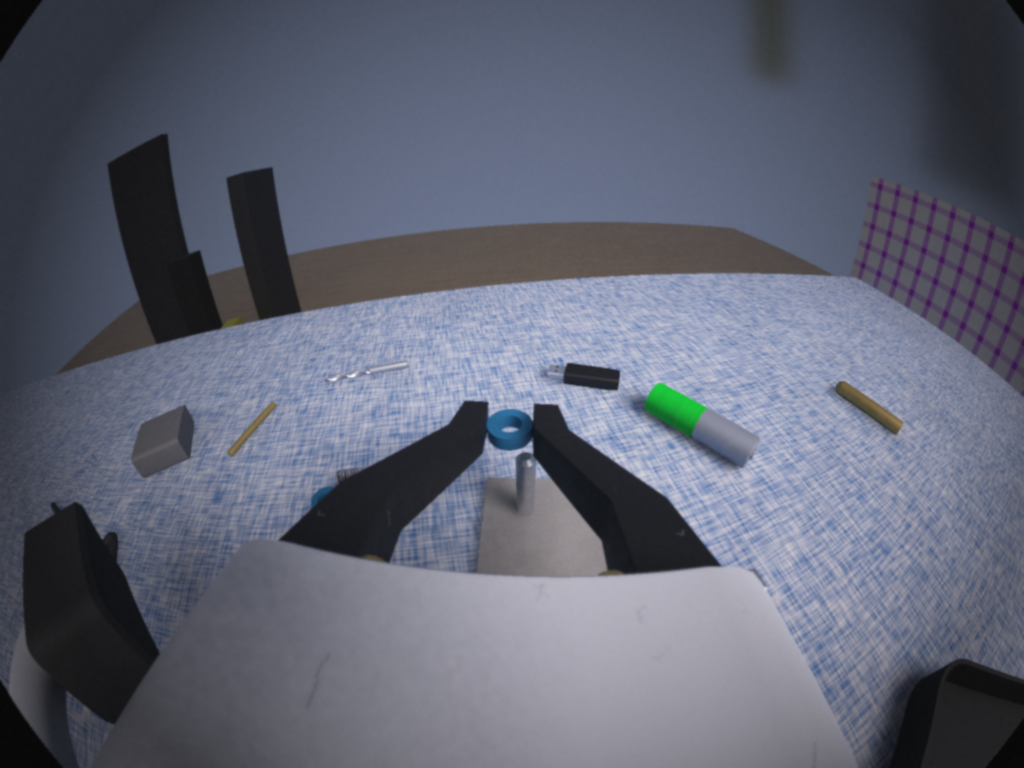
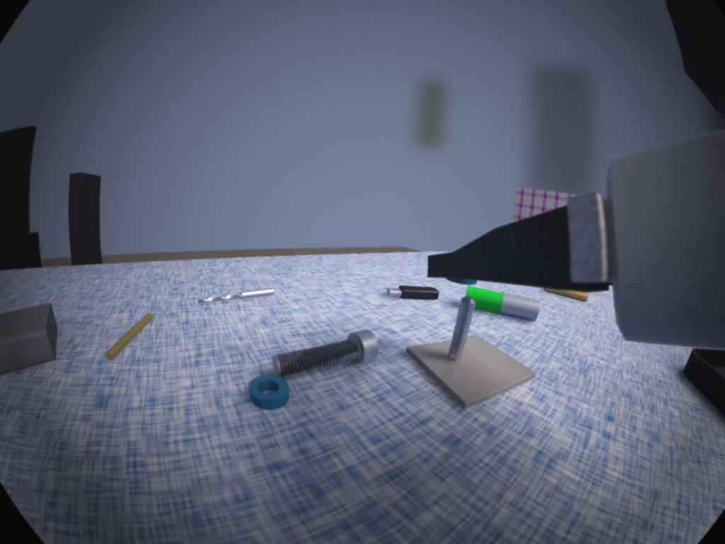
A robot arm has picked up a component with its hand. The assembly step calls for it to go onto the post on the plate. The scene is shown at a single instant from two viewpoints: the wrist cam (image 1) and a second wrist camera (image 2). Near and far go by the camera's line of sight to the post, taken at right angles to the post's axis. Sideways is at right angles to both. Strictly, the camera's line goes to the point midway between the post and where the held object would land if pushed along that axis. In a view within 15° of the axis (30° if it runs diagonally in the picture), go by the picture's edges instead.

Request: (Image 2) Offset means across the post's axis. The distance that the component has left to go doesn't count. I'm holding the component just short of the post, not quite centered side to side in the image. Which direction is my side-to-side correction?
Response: Rightward.
